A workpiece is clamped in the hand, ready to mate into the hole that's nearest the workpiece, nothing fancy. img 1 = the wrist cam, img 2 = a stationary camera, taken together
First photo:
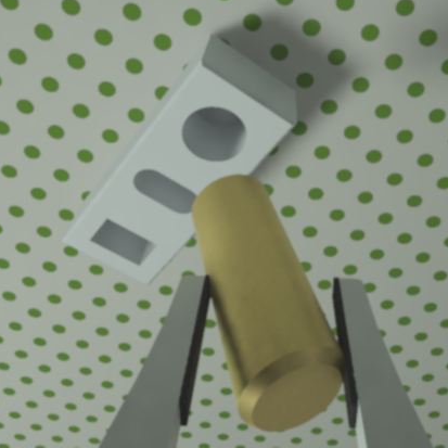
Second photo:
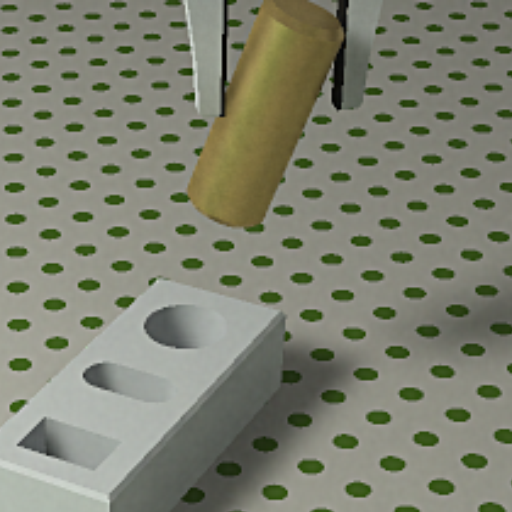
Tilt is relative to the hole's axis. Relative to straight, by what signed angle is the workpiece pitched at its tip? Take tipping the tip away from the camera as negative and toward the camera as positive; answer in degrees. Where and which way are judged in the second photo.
+3°
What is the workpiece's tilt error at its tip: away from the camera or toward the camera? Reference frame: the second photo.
The tip is off by 3° toward the camera.
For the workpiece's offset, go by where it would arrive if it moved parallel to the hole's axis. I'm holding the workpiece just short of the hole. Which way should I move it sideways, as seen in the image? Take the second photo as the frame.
Left.
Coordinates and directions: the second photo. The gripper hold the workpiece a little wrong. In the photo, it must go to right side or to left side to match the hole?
Left side
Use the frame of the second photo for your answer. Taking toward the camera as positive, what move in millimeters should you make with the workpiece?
2.0 mm
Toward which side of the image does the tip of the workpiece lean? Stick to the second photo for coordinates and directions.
Left
